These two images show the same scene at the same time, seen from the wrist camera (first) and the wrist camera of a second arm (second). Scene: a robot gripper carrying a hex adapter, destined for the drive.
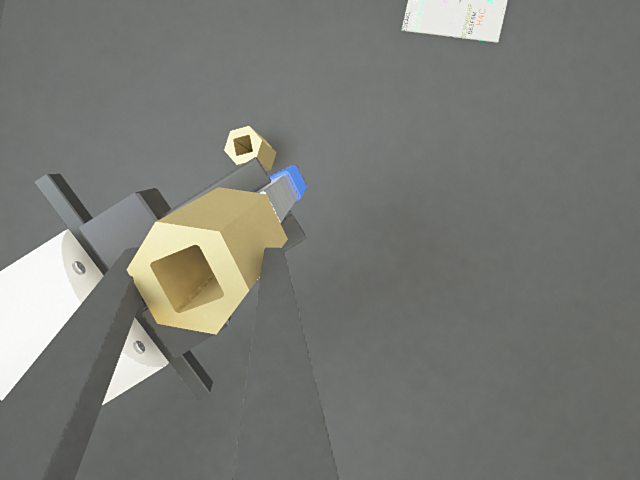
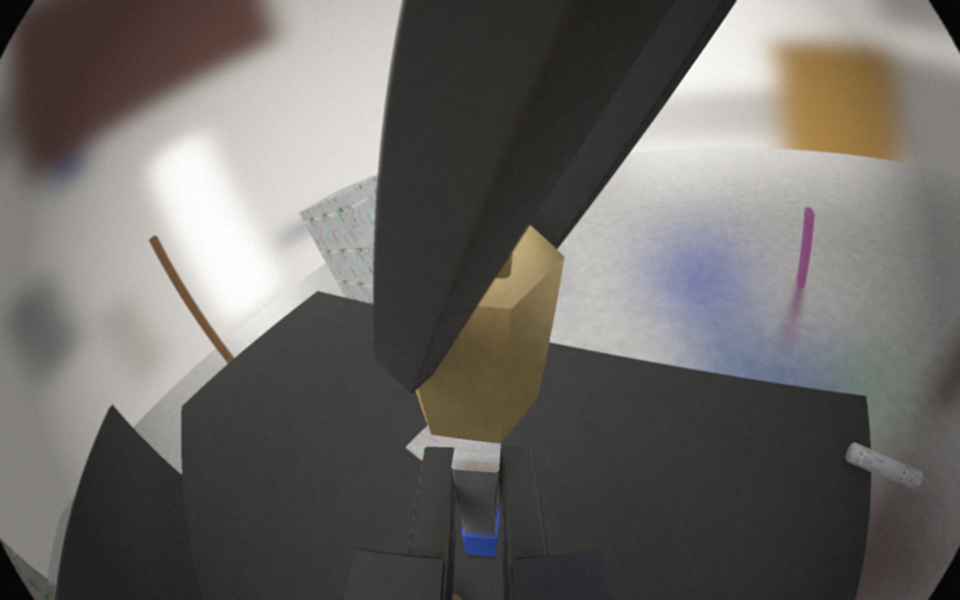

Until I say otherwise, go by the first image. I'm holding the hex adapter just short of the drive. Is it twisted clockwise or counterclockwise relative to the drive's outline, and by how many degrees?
Clockwise, 2.5 degrees.
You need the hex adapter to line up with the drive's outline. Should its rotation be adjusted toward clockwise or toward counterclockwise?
It should be adjusted toward counterclockwise.
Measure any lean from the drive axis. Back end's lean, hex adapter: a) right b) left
b
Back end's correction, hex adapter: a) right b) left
a
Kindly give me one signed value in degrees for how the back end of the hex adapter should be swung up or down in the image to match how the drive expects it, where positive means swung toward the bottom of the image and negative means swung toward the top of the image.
-4.3°
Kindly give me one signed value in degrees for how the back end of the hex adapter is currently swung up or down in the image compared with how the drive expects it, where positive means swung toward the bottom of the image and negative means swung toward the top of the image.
+4.3°
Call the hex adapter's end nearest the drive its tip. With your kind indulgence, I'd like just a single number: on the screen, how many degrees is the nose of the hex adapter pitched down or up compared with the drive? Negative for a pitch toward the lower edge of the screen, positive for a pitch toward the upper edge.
+4.3°
